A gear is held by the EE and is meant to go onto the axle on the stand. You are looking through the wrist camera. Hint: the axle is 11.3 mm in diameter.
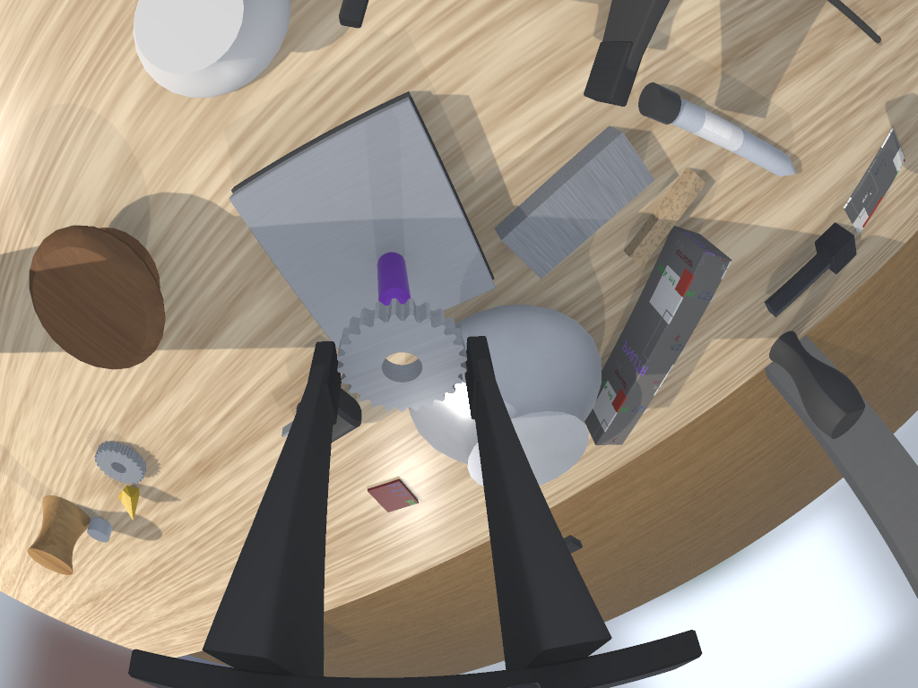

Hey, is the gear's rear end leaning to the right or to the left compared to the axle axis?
Left

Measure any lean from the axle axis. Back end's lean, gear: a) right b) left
b

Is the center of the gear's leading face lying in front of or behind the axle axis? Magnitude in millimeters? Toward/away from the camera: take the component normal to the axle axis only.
0 mm

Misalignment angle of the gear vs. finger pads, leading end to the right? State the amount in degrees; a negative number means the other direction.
0
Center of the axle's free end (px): [395, 305]
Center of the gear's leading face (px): [402, 350]
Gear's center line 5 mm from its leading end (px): [402, 361]
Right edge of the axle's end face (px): [405, 303]
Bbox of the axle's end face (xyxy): [384, 296, 405, 313]
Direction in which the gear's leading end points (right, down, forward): [-0.08, -0.64, 0.77]
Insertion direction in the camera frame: [-0.15, -0.61, 0.78]

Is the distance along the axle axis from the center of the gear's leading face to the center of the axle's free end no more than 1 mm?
No
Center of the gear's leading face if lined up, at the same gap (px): [399, 350]
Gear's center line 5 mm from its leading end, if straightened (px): [403, 361]
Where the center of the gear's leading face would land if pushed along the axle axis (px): [397, 305]
